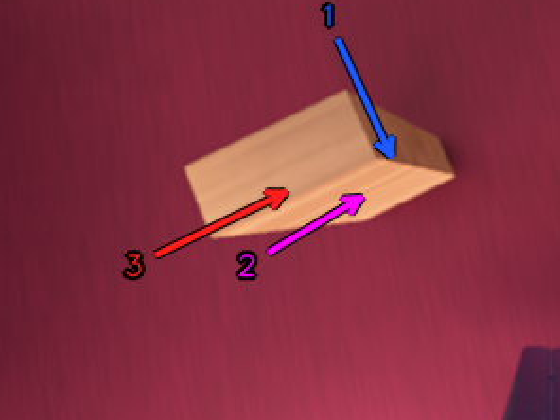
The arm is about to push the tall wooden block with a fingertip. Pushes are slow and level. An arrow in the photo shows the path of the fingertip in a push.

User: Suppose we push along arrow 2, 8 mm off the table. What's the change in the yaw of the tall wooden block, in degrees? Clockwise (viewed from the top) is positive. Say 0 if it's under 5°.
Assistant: 0
